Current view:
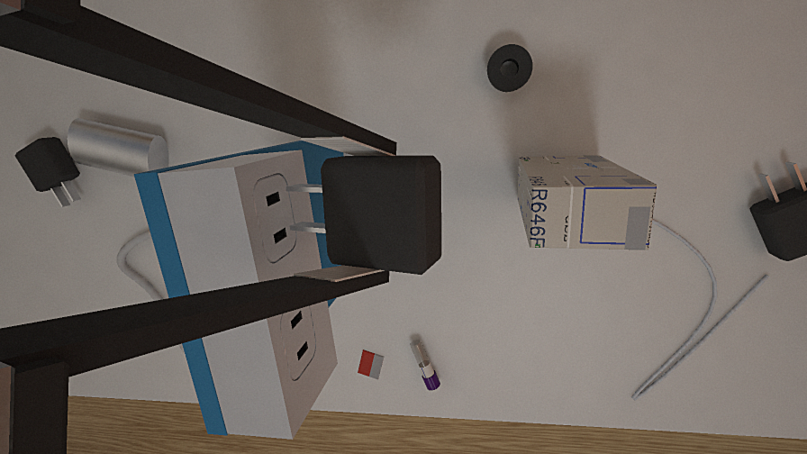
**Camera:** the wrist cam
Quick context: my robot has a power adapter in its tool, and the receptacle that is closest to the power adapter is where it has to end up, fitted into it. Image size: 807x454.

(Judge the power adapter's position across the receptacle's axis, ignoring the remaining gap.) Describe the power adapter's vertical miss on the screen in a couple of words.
Too far up
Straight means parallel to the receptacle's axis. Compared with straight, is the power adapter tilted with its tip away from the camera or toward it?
It's tilted with its tip away from the camera.
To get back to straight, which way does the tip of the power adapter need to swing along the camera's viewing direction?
Toward the camera
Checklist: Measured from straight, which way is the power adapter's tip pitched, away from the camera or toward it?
The tip is pitched 11° away from the camera.
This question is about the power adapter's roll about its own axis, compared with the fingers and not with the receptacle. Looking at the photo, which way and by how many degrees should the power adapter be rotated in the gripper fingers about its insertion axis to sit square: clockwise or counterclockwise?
clockwise, 13°
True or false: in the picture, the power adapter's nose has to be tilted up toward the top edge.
False
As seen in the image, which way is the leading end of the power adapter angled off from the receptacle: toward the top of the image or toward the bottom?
top
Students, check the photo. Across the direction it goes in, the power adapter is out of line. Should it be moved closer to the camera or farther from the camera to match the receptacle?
Farther
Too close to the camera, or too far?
Too close.
